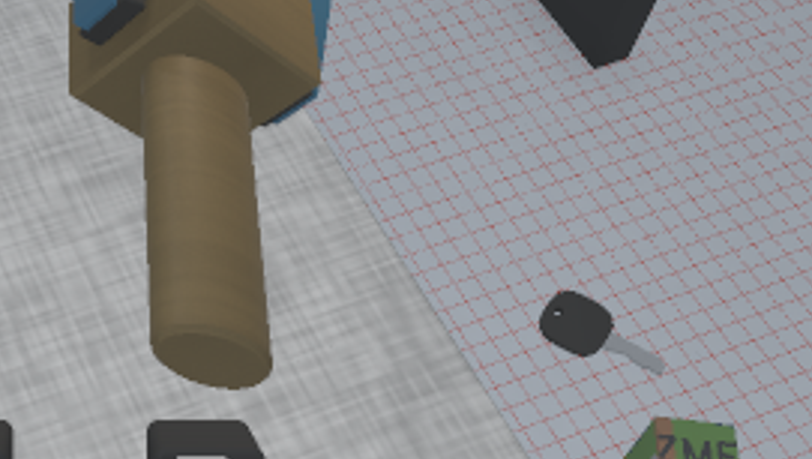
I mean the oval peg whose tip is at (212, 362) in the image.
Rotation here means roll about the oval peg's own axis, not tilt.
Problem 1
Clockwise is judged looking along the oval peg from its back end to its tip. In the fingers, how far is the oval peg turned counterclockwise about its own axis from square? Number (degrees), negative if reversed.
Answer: 7
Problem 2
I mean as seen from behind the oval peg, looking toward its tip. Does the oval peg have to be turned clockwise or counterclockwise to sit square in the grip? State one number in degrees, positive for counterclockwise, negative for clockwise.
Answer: -7
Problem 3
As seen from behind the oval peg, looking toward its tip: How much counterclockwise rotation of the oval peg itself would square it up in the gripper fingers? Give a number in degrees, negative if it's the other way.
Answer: -7
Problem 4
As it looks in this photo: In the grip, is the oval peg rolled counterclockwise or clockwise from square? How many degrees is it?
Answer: clockwise, 7°
